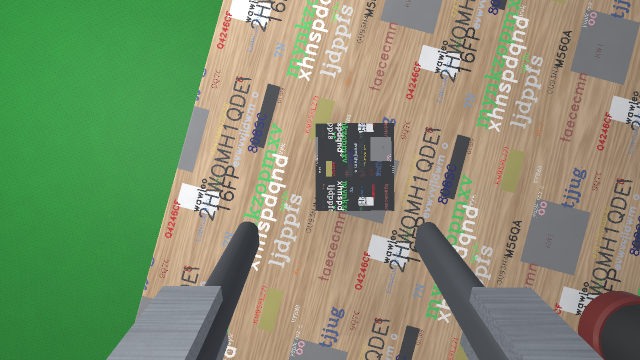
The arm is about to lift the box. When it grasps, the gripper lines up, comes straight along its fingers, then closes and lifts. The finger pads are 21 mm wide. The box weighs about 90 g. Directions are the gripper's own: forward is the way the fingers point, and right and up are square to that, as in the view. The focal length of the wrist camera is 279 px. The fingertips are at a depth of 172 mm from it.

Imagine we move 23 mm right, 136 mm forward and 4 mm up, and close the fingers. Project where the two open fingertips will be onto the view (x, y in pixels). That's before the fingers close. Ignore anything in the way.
(306, 166) and (396, 166)

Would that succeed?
Yes
